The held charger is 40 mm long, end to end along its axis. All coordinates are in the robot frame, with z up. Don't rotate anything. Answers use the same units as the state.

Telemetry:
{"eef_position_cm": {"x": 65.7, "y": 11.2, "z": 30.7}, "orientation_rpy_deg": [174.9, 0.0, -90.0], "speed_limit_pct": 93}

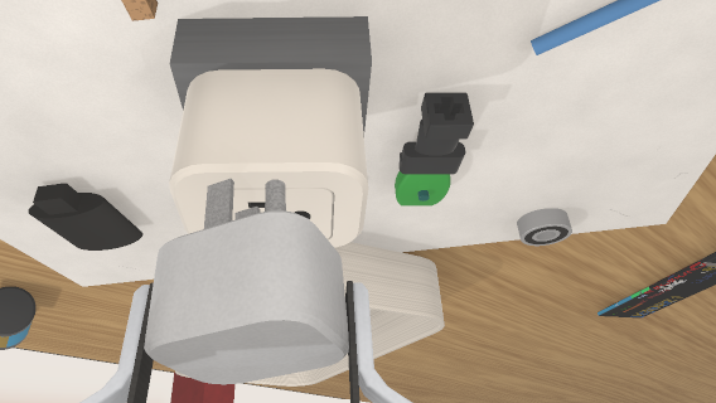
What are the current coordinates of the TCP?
{"x": 65.7, "y": 11.2, "z": 30.7}
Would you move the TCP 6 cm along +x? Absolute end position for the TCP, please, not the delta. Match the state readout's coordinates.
{"x": 71.7, "y": 11.2, "z": 30.7}
